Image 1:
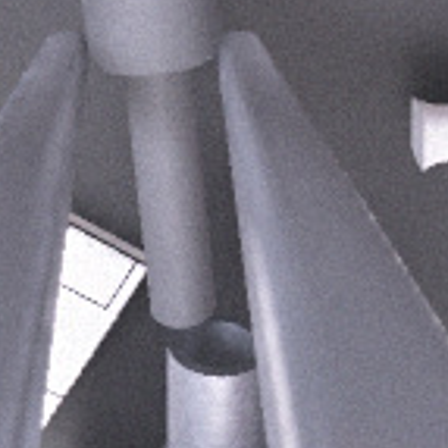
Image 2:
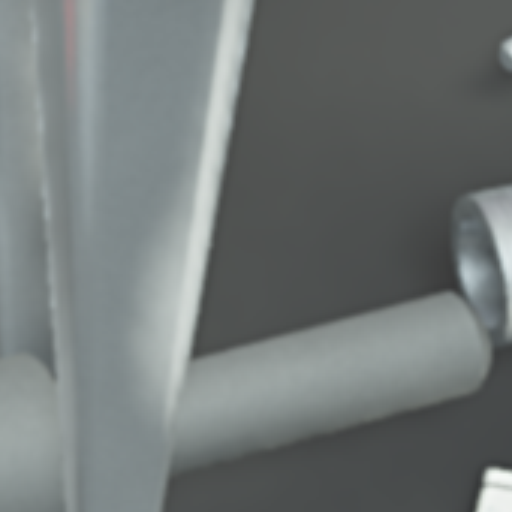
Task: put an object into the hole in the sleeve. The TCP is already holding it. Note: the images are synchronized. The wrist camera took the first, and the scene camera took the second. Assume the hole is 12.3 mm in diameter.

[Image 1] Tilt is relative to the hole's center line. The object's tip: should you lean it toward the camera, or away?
toward

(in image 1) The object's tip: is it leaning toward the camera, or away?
away

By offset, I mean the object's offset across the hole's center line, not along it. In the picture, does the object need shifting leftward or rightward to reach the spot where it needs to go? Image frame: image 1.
It needs shifting rightward.

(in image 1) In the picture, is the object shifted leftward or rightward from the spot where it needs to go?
It's shifted leftward.

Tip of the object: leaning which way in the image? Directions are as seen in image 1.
Right

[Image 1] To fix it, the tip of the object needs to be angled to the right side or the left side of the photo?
It needs to be angled to the left side.

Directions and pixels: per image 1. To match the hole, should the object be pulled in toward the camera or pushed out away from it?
Pulled in

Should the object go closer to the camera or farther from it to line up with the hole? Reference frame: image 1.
Closer

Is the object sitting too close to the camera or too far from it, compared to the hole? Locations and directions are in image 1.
Too far
